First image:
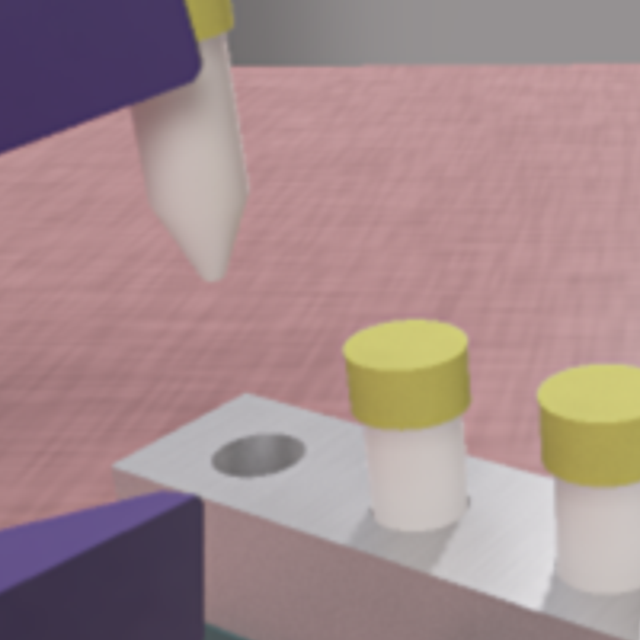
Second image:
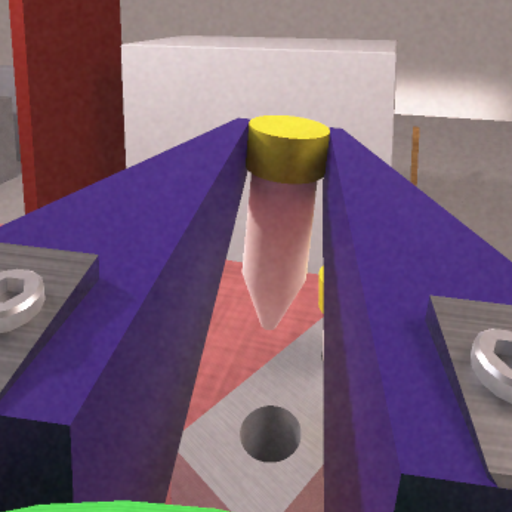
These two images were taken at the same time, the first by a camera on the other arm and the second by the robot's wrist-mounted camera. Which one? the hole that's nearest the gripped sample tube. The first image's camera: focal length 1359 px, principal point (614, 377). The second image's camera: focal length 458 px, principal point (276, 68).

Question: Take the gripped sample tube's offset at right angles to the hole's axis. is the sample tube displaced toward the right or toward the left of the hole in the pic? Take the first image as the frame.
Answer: toward the left
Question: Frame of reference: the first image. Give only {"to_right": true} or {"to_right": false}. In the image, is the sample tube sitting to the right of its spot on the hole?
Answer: {"to_right": false}
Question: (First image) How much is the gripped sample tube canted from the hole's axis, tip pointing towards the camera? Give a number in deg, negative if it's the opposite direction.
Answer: -5
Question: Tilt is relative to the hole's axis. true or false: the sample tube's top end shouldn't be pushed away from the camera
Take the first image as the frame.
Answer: false
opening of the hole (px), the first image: (258, 454)
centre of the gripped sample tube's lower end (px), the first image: (213, 275)
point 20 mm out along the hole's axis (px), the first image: (246, 367)
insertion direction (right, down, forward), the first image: [0.02, 0.90, 0.43]
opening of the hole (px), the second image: (270, 432)
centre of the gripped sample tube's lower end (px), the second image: (268, 324)
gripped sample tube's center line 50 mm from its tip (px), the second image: (285, 164)
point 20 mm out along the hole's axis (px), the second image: (270, 375)
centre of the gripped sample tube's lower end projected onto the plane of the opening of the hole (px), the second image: (268, 443)
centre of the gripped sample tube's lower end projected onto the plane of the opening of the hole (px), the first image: (241, 455)
